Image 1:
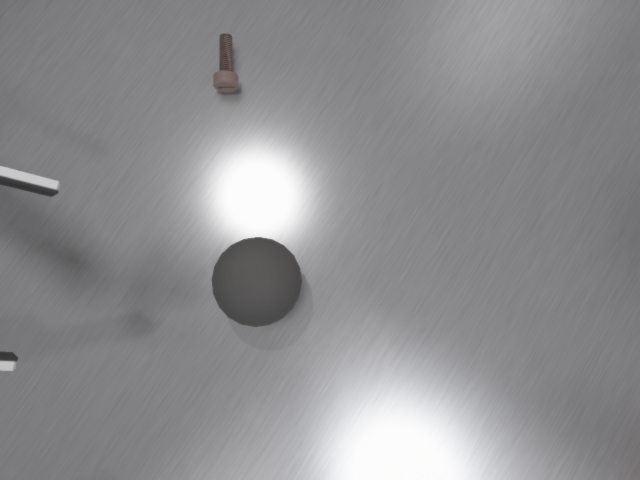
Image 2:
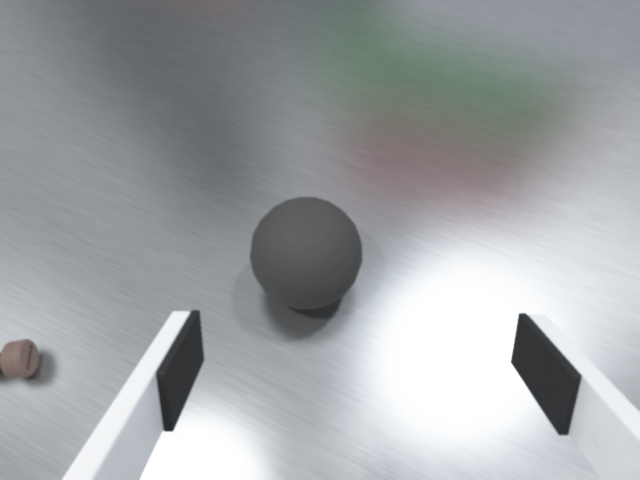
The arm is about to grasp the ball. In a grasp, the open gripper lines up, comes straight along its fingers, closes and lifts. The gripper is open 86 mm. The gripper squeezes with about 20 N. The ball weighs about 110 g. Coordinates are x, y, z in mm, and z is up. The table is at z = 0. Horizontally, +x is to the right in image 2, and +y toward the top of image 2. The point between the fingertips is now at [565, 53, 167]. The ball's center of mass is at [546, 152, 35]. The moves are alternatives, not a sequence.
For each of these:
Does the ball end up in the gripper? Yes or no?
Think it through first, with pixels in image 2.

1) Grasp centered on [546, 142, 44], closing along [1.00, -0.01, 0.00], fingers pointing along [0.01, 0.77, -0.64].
Open fingertips: [236, 260] and [376, 261]
Their height above the table: 44 mm
Way in: clear.
The fingers overlap it by 23 mm from their tips.
Width at the pads: 65 mm
Once gripped, the pads press on it about 25° from head-on.
Weight: about 110 g
Center of mass: [306, 253]
The pads can hold that.
Answer: Yes

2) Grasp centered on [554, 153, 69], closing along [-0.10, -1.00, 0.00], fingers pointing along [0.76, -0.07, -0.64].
Open fingertips: [310, 291] and [325, 166]
Their height above the table: 69 mm
Way in: clear.
The fingers overlap it by 13 mm from their tips.
They meet a corner or a slope.
That's too steep for friction to hold.
Answer: No
